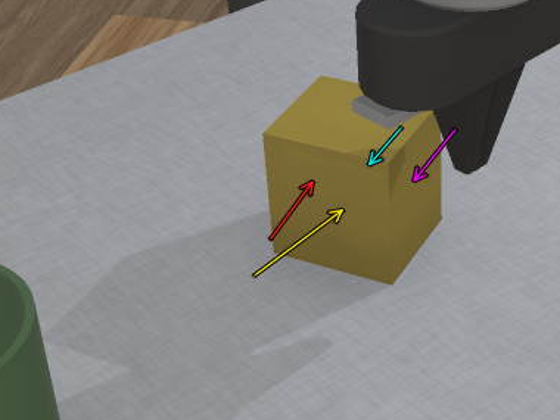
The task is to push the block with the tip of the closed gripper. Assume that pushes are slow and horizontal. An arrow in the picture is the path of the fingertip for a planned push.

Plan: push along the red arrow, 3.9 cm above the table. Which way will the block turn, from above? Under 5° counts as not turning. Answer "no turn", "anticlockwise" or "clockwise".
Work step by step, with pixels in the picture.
The push goes from [270, 238] to [312, 181].
In the picture, it goes mostly up.
The center of mass is at [355, 178]. Projected to the push's height, it's at [355, 170].
The push's line passes left of the center of mass.
Pushing up, left of the center of mass, turns it clockwise.
Answer: clockwise
